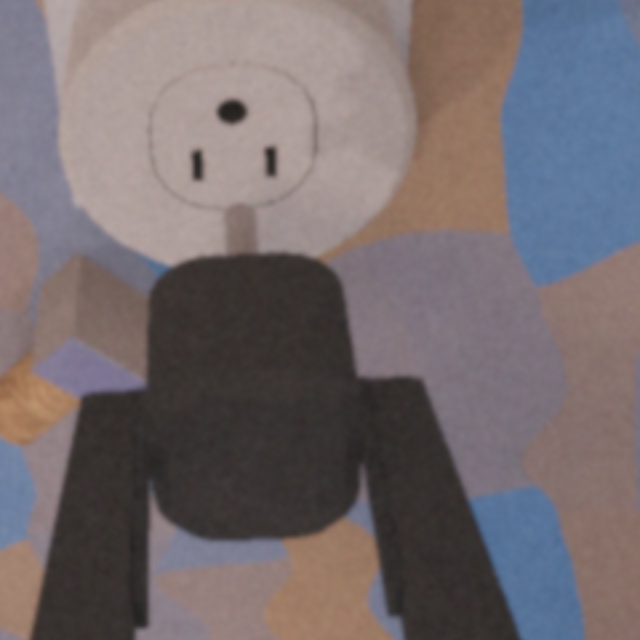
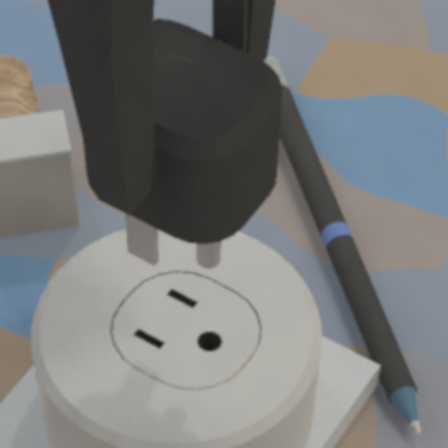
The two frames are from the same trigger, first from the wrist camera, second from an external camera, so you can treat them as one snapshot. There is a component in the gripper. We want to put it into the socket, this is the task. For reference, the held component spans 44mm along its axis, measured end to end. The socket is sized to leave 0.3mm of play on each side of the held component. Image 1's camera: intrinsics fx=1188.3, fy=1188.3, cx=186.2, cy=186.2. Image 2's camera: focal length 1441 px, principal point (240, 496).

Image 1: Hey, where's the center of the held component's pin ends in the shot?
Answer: (241, 242)
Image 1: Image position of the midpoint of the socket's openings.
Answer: (233, 140)
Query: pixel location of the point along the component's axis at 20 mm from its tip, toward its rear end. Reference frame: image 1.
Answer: (247, 335)
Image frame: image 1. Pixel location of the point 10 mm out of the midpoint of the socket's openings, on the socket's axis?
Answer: (236, 176)
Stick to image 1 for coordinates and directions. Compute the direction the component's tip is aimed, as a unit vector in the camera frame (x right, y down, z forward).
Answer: [-0.01, -0.62, 0.78]
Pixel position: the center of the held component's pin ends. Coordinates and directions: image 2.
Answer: (183, 247)
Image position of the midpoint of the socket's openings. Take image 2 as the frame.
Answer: (186, 329)
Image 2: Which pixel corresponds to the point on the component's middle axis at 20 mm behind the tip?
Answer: (182, 176)
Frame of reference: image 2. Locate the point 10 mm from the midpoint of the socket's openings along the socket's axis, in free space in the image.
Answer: (185, 299)
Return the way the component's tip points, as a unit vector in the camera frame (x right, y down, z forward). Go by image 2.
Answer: [-0.02, 0.50, 0.86]
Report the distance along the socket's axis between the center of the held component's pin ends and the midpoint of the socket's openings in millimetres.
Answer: 26.2 mm
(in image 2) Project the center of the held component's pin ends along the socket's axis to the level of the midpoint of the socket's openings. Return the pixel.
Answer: (185, 328)
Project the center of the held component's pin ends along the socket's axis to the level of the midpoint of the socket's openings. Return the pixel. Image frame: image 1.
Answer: (233, 141)
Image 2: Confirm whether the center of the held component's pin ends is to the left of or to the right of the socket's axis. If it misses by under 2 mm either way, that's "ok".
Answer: ok
